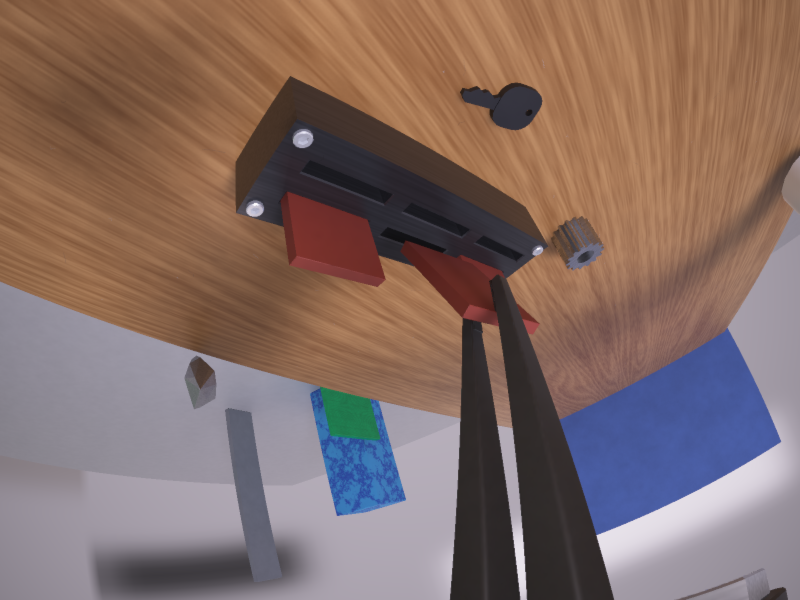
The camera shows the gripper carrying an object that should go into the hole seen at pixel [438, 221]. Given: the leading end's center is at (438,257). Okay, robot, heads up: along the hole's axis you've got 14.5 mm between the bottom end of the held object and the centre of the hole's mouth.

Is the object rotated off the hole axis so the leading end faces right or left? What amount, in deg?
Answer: 16.0 deg left
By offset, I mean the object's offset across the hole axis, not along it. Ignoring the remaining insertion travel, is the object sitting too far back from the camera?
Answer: Yes.
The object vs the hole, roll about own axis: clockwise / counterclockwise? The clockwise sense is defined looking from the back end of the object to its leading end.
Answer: Counterclockwise
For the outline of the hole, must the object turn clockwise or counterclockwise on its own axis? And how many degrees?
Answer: 4.2 deg clockwise
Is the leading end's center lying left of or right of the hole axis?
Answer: Left
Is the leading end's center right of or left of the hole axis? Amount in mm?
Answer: 6 mm left
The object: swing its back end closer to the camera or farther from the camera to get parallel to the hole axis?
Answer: Farther
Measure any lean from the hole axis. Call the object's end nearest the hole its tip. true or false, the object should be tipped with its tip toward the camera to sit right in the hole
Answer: true
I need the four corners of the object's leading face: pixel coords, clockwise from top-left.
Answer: (405,240), (472,263), (466,272), (400,251)
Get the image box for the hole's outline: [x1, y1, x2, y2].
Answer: [403, 203, 470, 237]
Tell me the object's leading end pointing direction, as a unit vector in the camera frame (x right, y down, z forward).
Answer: [-0.40, -0.51, 0.76]
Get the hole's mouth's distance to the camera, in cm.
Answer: 19.5 cm
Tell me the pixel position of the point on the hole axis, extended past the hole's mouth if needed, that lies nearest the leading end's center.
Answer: (449,246)
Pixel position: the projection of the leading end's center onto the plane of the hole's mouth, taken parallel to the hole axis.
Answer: (428,233)
